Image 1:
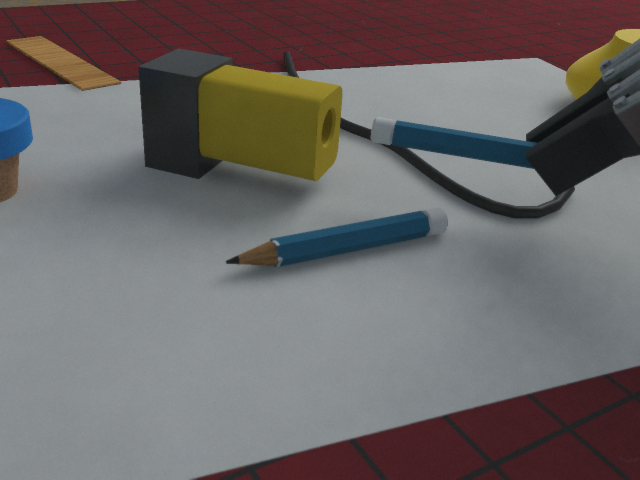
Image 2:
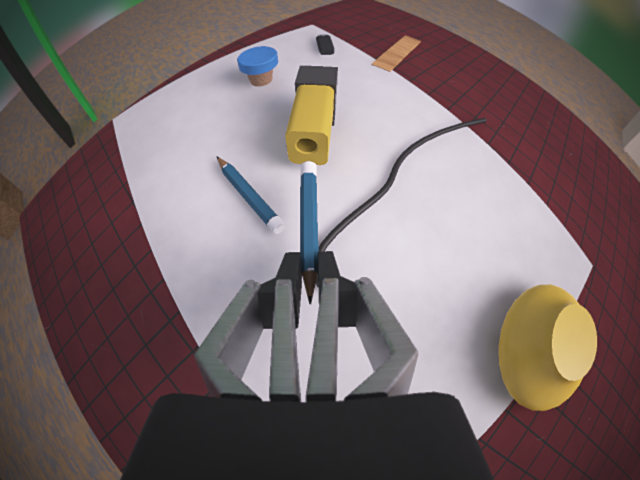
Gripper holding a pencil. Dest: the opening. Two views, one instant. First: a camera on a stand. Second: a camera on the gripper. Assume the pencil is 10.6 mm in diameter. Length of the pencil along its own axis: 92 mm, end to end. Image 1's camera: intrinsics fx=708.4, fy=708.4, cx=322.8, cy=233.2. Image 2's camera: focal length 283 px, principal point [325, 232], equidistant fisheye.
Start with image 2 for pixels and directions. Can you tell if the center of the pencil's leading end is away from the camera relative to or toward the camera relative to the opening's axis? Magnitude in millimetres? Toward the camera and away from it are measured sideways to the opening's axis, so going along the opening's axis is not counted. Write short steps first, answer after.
Image 2: leading end at [308, 165], opening at [306, 146]
Image 1: leading end at [372, 129], opening at [328, 127]
Let g be the gap along the axis, d the offset away from image 2's camera, and s the offset to the right in image 2
s ≈ 3.4 mm
In image 2 it looks 12.3 mm out along the axis: 0.75 g + 0.66 d - 0.01 s = 12.3
In image 1 it looks -2.9 mm across the axis (down is positive): 0.97 d - 0.25 s = -2.9
Solving: g = 18.3 mm, d = -2.1 mm
So: Toward, 2.1 mm
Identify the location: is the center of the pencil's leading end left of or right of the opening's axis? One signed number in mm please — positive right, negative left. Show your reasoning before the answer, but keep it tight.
Leading end at [308, 165], opening at [306, 146]
Gap along the axis ≈ 18.3 mm
Pushed straight in, it lands at [311, 145]
Its miss has a component of 4.7 px right
Scale that way ≈ 1.41 px/mm
Offset = 4.7 / 1.41 = 3.3 mm
So: 3.3
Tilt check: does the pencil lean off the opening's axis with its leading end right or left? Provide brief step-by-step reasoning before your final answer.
Leading end at [308, 165]
50 mm back along its center line: [309, 233]
If it were straight, that would be at [298, 232]
The difference has a component of 10.6 px right
At about 1.7 px/mm, that's 10.6 / 1.7 = 6.2 mm
Its back end leans asin(6.2 / 50) = 7° that way, so its leading end points left
So: Left
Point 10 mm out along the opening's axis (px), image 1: [351, 132]
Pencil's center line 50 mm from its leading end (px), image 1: [492, 148]
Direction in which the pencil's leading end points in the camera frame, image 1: [-0.97, -0.19, 0.17]
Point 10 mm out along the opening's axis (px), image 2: [304, 157]
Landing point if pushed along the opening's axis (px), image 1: [332, 121]
